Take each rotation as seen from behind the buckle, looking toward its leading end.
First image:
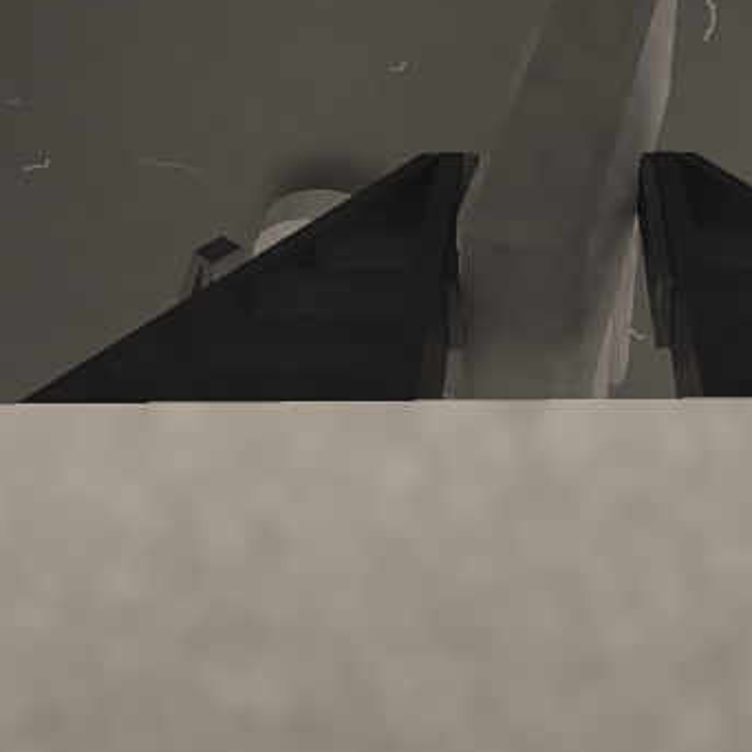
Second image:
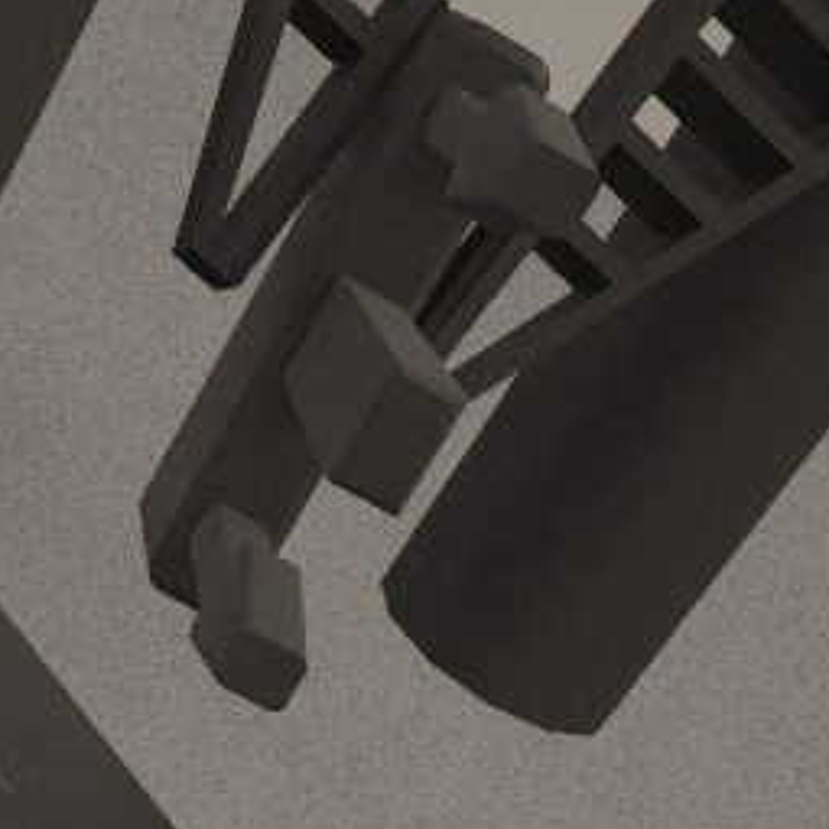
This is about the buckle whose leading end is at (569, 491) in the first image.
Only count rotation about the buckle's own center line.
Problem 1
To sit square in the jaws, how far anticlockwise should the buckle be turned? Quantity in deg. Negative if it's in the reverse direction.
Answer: 12
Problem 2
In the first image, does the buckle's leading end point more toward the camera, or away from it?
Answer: away
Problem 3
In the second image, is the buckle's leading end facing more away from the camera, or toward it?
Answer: toward
